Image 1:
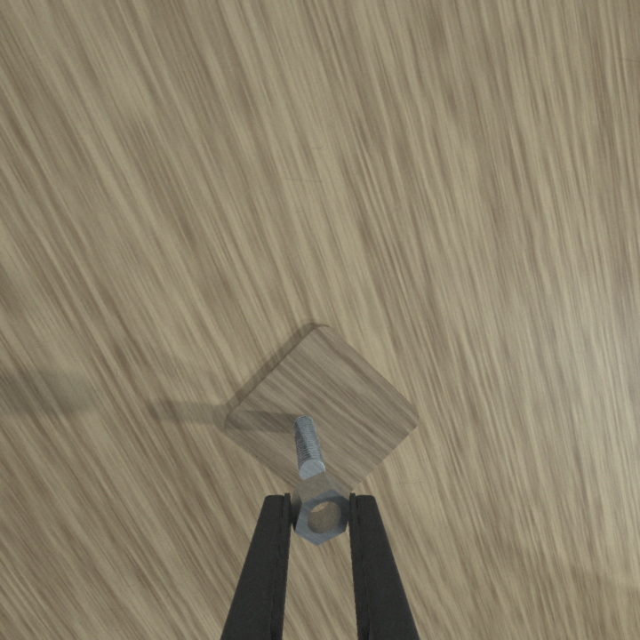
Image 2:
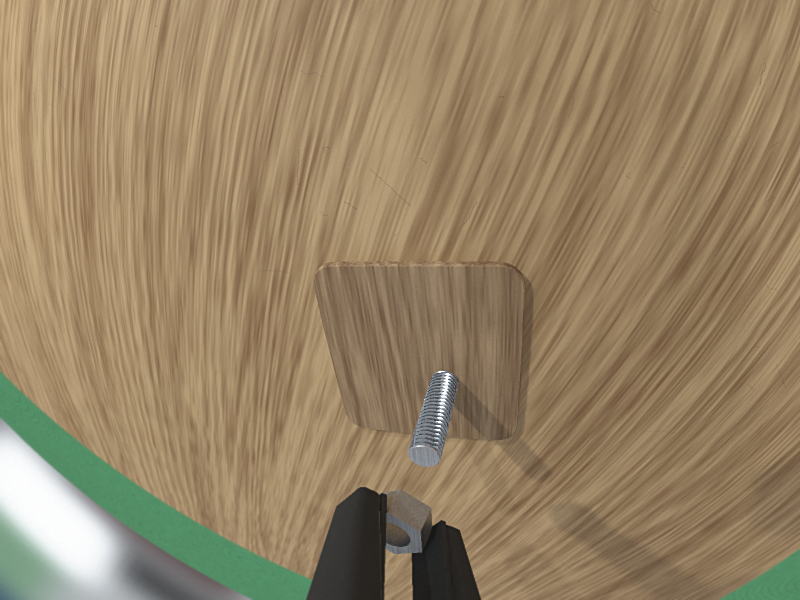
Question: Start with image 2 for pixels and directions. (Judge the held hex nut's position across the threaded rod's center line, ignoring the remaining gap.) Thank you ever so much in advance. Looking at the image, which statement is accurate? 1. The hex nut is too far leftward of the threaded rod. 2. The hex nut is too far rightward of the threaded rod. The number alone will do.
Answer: 1

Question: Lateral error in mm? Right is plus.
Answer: -1.1 mm

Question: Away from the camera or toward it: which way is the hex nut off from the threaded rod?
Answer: away

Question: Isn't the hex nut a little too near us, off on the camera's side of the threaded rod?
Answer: No

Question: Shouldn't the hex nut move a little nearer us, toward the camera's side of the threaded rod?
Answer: Yes

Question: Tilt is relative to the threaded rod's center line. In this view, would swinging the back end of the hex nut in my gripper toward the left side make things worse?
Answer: Yes

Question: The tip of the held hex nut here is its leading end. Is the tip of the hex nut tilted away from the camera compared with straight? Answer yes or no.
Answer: yes
